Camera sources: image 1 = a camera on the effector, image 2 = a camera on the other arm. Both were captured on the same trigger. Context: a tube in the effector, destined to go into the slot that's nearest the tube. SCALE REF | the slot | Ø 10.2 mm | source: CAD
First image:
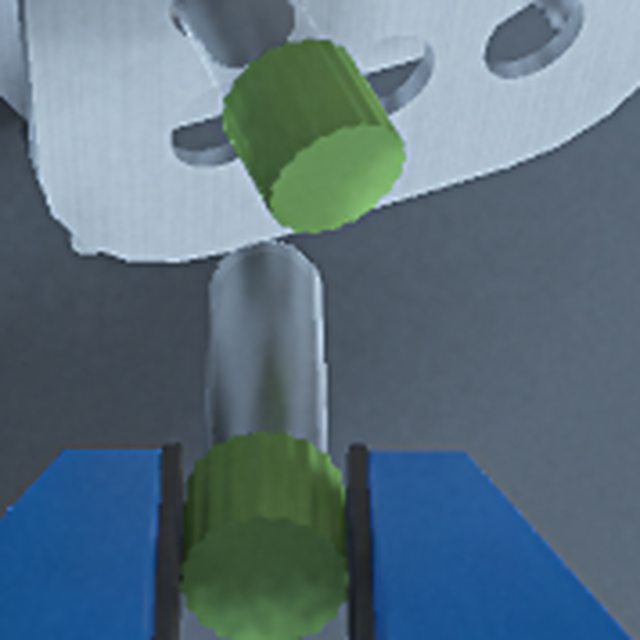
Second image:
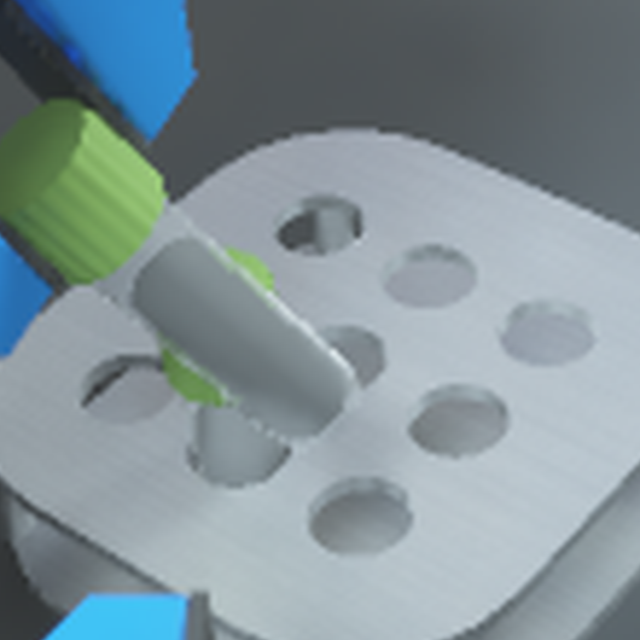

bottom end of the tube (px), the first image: x=266, y=283
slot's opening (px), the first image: x=224, y=125
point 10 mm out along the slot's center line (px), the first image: x=270, y=207
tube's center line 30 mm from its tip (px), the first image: x=265, y=510
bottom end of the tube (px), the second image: x=320, y=409
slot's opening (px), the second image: x=360, y=515
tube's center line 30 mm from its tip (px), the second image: x=95, y=213
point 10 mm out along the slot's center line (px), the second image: x=352, y=442
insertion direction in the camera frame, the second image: [0.04, 0.62, 0.78]
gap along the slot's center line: 17.4 mm
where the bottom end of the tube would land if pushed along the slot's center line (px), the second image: x=337, y=539
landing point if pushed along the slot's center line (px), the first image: x=186, y=136
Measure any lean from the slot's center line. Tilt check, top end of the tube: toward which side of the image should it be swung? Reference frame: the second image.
Right
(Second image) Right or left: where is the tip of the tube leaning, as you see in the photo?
right
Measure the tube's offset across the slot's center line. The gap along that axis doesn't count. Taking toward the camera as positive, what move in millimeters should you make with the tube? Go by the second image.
-2.6 mm
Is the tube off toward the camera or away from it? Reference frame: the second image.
toward
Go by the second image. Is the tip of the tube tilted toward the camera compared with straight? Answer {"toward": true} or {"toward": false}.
{"toward": false}
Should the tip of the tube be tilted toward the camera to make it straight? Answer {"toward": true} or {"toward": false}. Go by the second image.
{"toward": true}
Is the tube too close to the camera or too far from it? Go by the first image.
Too close
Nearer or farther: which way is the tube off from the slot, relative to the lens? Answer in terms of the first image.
Nearer
